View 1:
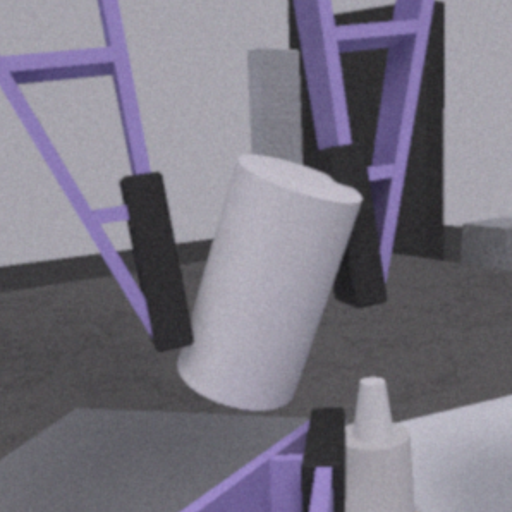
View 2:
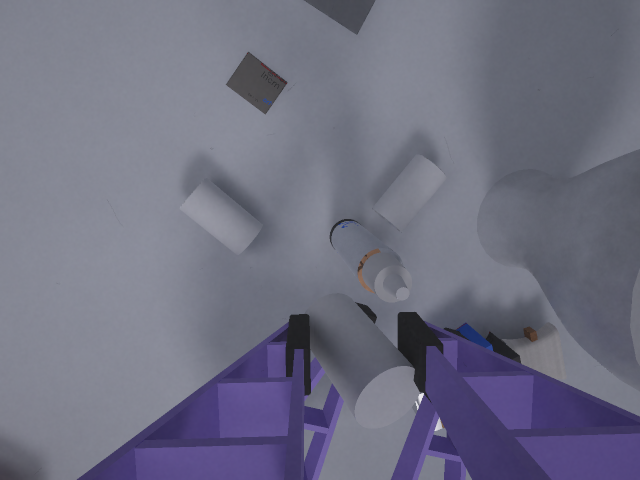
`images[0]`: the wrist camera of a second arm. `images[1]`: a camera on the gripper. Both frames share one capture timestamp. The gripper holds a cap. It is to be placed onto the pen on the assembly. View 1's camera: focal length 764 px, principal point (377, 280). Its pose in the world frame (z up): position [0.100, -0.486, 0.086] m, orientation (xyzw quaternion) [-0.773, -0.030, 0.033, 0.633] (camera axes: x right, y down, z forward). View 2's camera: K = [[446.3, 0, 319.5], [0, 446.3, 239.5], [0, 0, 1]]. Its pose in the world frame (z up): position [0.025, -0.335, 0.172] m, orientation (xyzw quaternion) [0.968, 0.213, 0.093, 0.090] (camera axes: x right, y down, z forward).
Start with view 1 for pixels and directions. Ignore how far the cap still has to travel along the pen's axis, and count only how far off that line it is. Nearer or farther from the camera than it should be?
nearer
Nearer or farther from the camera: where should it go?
farther
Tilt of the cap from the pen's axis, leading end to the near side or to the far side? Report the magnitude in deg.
Far side, 9°
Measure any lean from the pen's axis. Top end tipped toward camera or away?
toward
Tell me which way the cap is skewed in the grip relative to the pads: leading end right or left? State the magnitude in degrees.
Left, 22°
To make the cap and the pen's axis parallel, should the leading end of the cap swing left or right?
Right
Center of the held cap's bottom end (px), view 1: (236, 378)
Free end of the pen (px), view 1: (372, 381)
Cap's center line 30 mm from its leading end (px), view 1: (292, 202)
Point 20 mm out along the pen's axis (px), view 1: (370, 270)
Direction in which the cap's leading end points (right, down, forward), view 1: [-0.33, 0.90, 0.29]
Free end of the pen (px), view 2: (402, 293)
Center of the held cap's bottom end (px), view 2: (328, 319)
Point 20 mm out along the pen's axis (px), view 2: (426, 317)
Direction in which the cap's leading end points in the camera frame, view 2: [-0.41, -0.41, 0.81]
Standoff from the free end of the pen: 5.4 mm
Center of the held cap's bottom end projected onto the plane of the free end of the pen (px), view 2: (326, 313)
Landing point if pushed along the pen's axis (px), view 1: (238, 410)
